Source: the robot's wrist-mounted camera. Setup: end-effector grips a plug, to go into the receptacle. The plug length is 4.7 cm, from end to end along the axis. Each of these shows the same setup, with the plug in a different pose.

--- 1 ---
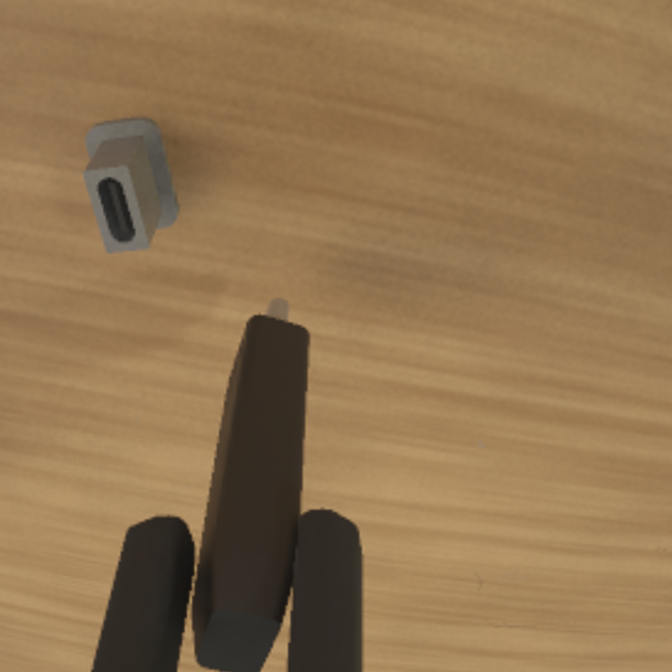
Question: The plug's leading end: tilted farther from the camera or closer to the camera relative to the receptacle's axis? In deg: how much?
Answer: farther, 6°
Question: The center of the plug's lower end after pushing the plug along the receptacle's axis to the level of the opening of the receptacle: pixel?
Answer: x=273, y=314
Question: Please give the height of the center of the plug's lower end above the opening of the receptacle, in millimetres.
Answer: 2.0 mm

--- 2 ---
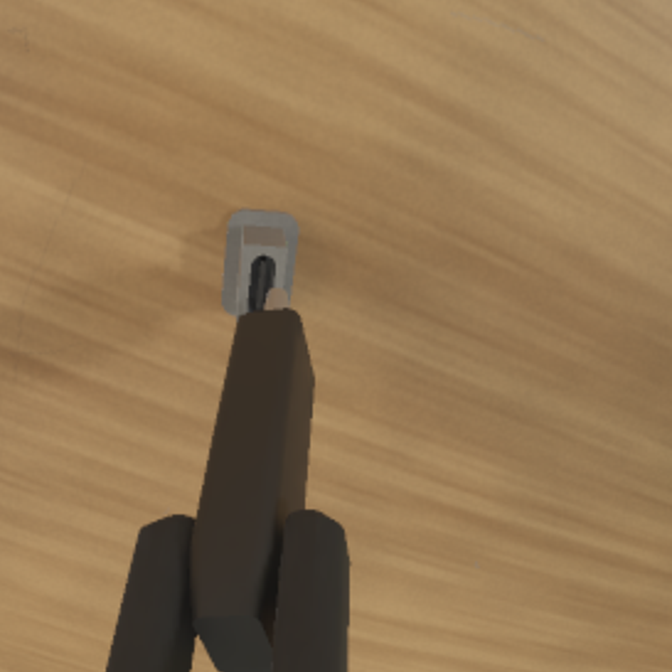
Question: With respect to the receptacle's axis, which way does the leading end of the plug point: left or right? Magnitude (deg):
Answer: right, 9°
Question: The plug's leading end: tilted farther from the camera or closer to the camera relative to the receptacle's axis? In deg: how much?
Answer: closer, 10°
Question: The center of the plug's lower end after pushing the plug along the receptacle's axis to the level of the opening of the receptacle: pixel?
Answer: x=279, y=295
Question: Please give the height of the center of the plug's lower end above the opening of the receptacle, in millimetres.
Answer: 6.2 mm

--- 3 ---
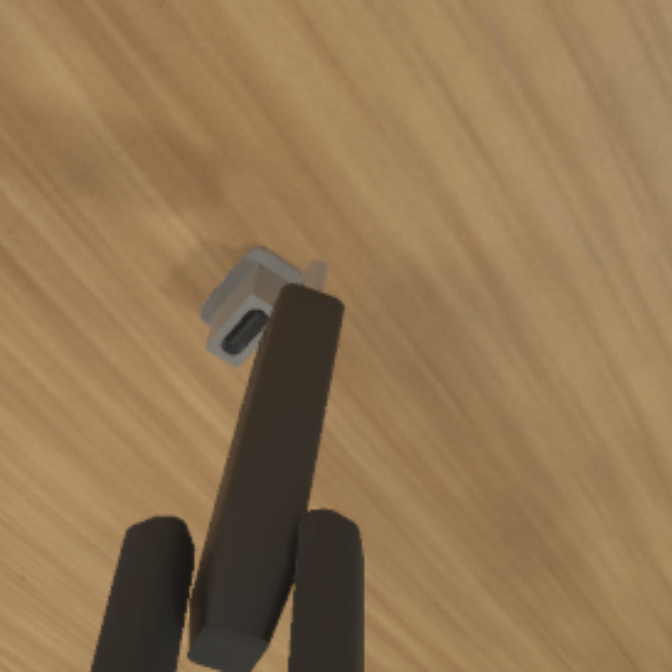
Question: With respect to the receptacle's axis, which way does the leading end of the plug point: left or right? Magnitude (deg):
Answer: right, 4°
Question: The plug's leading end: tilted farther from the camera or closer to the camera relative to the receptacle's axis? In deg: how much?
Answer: closer, 8°
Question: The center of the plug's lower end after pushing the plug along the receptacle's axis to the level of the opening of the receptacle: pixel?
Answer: x=313, y=256
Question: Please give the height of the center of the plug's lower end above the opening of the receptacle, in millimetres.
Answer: 6.4 mm

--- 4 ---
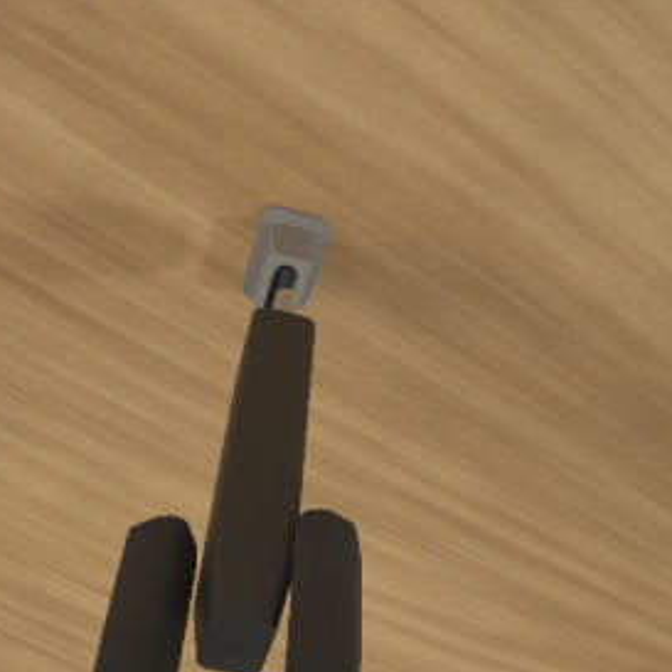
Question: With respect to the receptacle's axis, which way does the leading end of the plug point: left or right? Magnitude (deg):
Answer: 0°
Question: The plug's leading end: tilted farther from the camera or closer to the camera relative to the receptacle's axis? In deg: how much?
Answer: 0°
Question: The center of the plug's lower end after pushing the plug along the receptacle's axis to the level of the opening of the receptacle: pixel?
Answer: x=285, y=282
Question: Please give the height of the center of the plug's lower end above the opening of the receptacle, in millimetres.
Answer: 7.5 mm

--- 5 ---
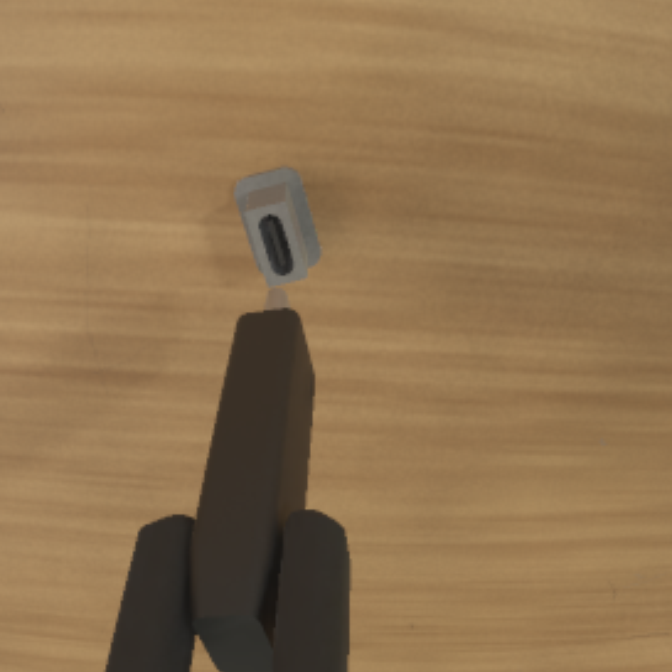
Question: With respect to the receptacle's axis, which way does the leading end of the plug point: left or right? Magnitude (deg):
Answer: right, 3°
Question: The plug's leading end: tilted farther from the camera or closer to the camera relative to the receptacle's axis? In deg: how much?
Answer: closer, 7°
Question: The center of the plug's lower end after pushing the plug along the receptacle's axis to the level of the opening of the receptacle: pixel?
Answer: x=284, y=274
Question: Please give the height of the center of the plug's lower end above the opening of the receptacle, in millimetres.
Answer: 12.0 mm

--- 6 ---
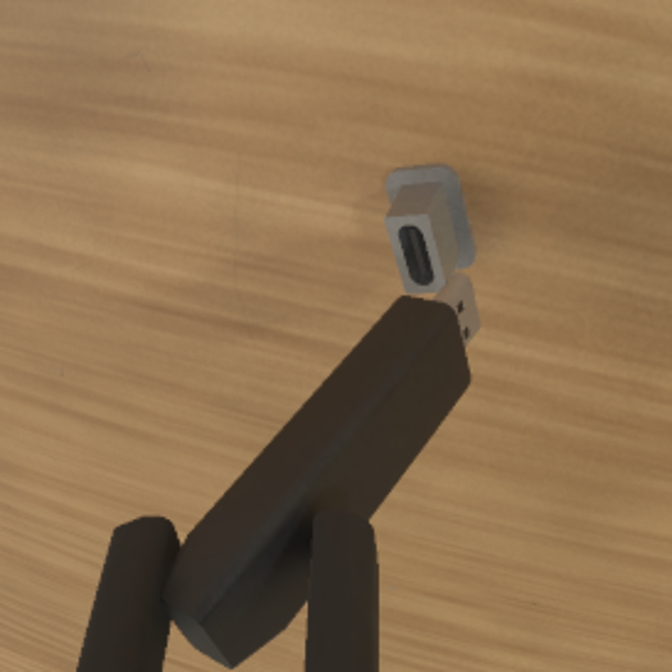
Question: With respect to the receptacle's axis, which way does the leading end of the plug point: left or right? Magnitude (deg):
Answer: right, 15°
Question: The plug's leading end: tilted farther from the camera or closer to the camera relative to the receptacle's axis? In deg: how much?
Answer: closer, 9°
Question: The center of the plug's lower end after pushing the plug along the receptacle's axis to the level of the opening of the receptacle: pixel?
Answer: x=481, y=258
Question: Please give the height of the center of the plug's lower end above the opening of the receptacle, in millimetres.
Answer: 8.5 mm

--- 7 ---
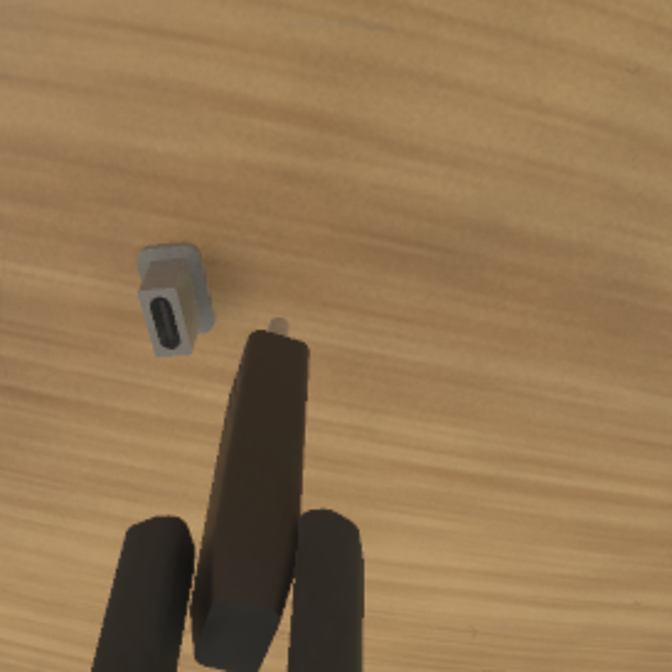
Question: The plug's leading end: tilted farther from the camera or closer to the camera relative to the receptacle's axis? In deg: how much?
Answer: farther, 7°
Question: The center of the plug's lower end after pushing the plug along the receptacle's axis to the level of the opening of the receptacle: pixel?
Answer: x=279, y=298
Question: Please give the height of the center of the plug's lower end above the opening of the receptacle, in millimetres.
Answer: 10.5 mm

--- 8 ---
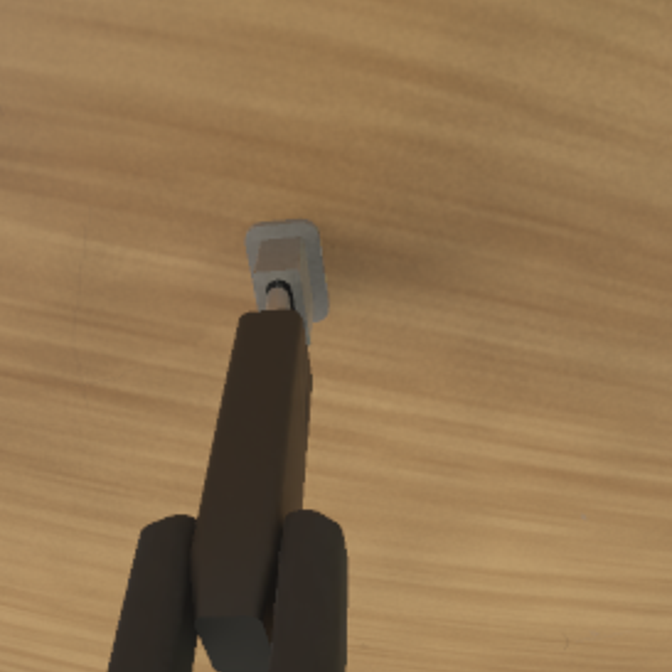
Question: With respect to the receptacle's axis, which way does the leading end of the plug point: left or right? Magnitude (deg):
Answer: 0°
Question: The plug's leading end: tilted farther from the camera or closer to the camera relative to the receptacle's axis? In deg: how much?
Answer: 0°
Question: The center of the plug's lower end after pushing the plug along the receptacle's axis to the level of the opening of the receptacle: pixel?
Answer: x=282, y=310
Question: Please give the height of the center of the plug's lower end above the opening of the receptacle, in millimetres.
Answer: 1.0 mm
